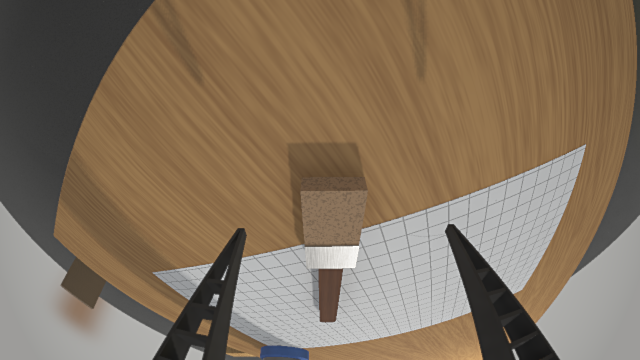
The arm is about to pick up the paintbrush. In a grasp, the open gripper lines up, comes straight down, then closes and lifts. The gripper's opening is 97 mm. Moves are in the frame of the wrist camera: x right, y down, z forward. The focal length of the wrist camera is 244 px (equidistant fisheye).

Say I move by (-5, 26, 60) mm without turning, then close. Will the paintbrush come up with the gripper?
Yes.
